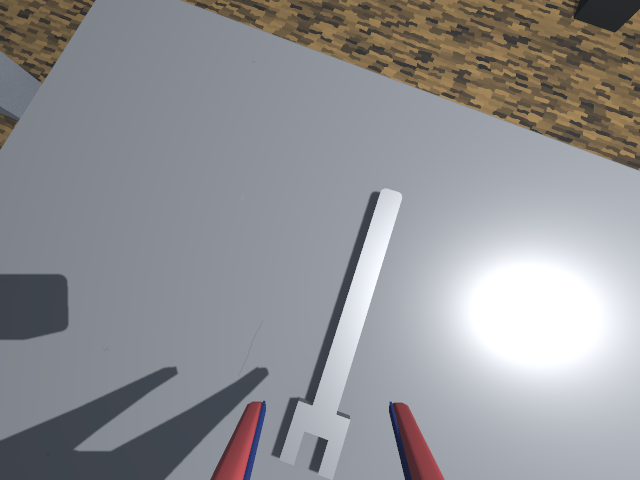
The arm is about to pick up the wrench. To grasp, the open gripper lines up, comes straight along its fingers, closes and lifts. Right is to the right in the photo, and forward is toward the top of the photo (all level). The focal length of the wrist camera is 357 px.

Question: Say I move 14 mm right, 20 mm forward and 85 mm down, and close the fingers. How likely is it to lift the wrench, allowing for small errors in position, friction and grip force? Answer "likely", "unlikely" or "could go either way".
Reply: could go either way
